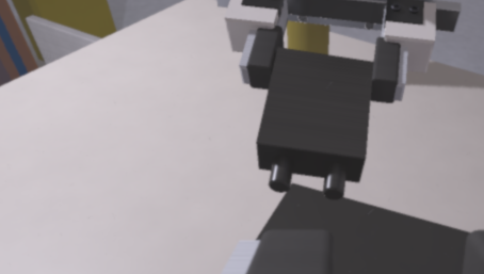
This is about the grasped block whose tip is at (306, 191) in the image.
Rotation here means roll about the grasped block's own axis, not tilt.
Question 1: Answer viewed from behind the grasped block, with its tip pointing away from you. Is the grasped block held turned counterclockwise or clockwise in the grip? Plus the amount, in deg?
counterclockwise, 4.0 deg
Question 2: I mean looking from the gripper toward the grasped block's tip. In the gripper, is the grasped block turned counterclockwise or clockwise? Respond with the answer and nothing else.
counterclockwise
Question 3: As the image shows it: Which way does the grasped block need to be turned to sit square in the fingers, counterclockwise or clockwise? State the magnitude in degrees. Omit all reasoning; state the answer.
counterclockwise, 4.0 deg
